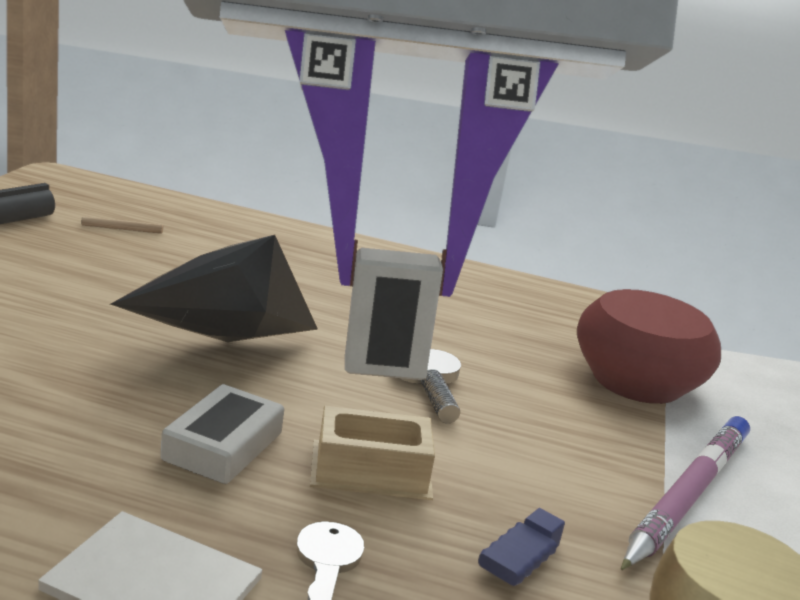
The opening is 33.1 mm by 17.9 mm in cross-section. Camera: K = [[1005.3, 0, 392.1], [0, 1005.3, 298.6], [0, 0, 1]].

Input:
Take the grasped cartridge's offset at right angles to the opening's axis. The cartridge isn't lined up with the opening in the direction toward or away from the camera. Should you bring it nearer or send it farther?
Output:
Farther
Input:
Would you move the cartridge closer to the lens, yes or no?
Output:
No
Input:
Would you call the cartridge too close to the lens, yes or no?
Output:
Yes
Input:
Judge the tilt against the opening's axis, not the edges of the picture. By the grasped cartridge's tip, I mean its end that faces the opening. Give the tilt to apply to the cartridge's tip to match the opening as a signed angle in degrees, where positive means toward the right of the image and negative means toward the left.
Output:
-2°
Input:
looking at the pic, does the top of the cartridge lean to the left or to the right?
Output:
left
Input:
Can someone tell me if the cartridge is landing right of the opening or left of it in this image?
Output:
It's landing left of it.
